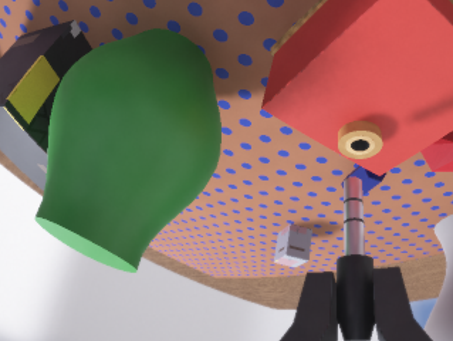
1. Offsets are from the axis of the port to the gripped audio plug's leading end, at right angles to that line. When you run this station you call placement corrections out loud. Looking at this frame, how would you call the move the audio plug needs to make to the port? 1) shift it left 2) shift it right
2
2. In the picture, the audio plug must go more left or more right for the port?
More right
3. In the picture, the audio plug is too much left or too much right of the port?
Too much left
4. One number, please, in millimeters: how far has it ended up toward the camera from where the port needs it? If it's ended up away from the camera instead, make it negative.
-4.5 mm
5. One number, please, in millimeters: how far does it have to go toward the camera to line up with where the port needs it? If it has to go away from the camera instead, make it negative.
+4.5 mm
